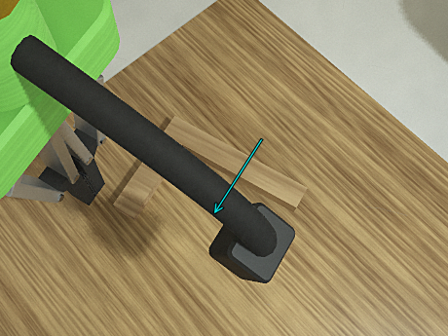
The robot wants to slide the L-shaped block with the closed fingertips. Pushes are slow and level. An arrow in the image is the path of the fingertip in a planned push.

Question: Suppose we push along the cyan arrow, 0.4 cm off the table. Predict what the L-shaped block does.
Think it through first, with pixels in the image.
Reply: The push goes from (261, 139) to (215, 212).
In the image, it goes mostly down.
The center of mass is at (202, 167).
The push's line passes right of the center of mass.
Pushing down, right of the center of mass, turns it clockwise.
Answer: It slides, and turns clockwise by about 45° (seen from above).
